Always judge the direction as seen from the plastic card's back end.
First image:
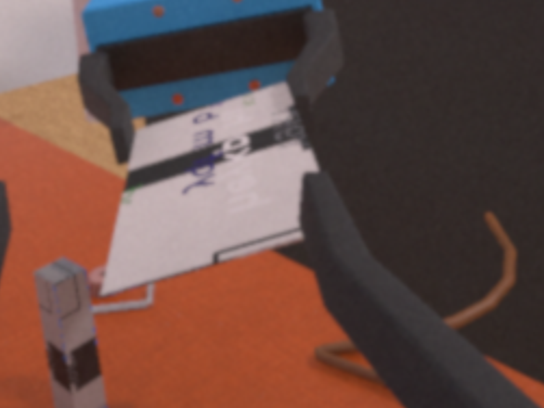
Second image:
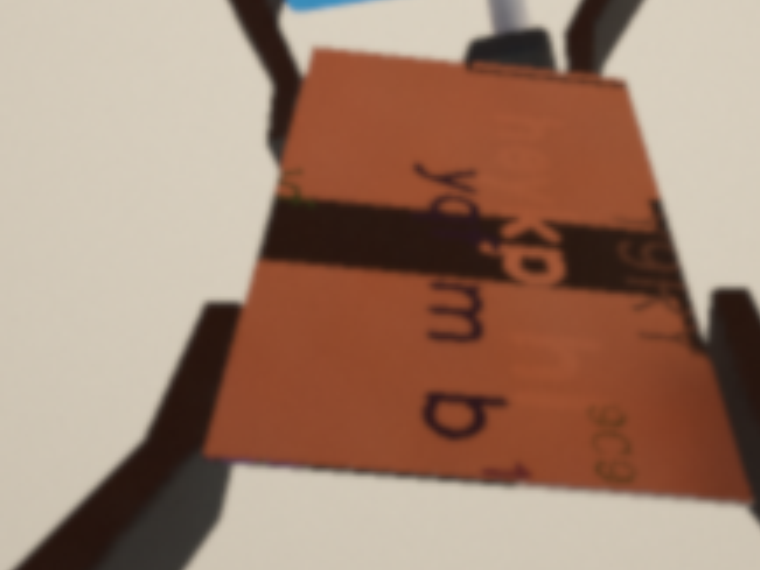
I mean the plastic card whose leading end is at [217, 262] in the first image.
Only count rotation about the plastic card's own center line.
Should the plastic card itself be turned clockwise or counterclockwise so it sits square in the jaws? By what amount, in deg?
9 degrees counterclockwise
